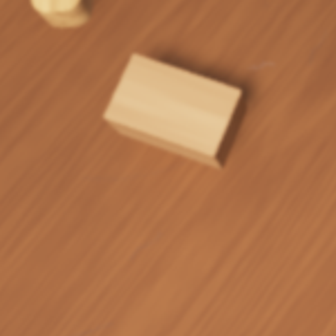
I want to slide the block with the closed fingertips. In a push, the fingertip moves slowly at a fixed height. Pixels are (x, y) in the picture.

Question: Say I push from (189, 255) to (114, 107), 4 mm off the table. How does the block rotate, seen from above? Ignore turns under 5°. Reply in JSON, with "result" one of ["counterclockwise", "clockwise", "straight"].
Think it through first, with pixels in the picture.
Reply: In the picture, it goes mostly up.
The center of mass is at (178, 112). Projected to the push's height, it's at (182, 117).
The push's line passes left of the center of mass.
Pushing up, left of the center of mass, turns it clockwise.
Answer: {"result": "clockwise"}
